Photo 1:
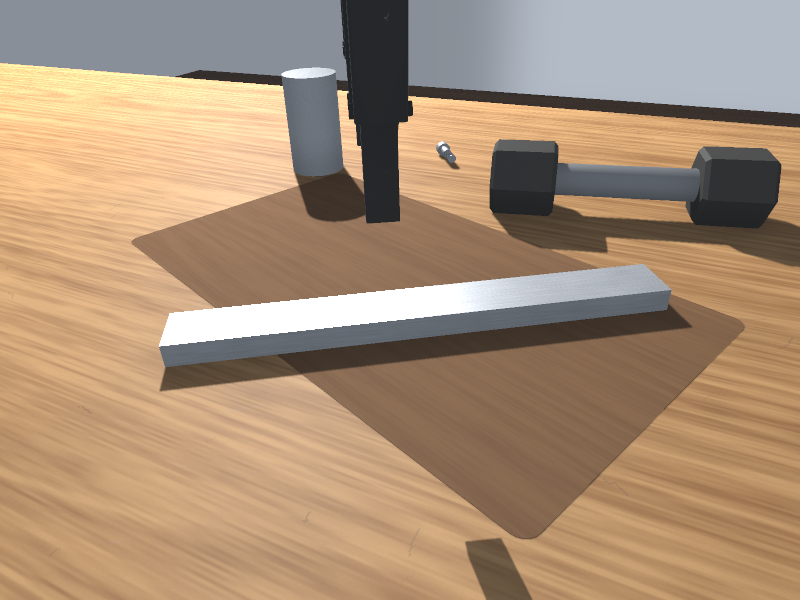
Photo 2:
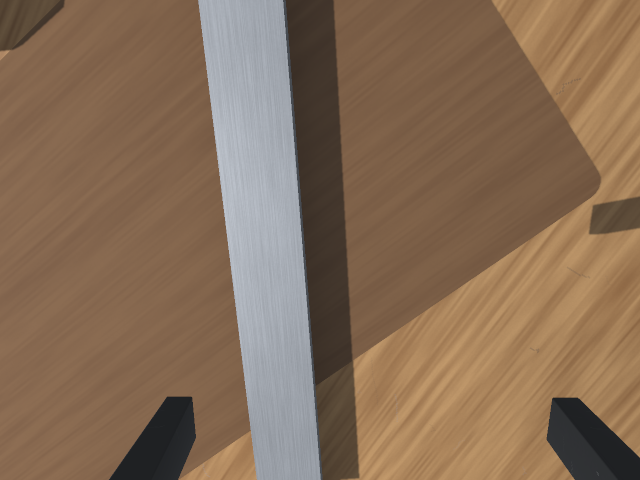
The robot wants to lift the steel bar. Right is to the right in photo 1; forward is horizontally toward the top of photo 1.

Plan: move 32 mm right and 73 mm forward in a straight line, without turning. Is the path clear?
Yes.
